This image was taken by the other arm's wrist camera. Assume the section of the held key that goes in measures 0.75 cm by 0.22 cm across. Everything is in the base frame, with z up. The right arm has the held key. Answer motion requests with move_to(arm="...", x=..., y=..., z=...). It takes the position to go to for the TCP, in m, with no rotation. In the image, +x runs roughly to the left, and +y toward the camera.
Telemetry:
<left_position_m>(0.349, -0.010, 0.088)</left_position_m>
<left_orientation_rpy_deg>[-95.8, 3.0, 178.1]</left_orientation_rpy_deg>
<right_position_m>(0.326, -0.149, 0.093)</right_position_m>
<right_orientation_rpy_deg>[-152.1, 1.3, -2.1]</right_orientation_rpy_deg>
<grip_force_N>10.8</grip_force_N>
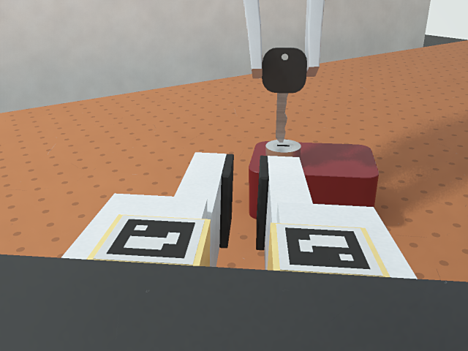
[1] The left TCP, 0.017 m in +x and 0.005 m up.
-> move_to(arm="left", x=0.366, y=-0.010, z=0.093)
